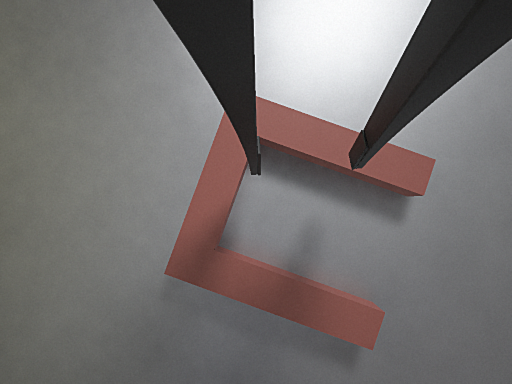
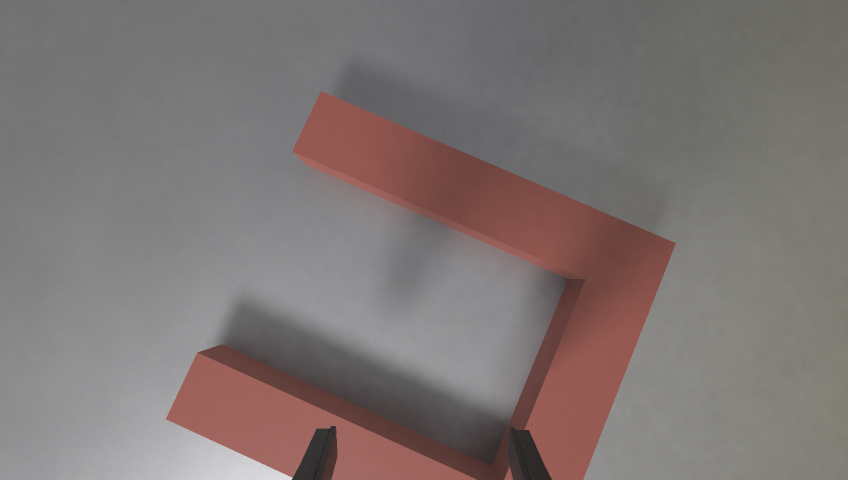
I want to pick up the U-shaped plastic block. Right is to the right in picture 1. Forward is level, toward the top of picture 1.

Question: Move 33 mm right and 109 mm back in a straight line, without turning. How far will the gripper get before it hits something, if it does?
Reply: All the way
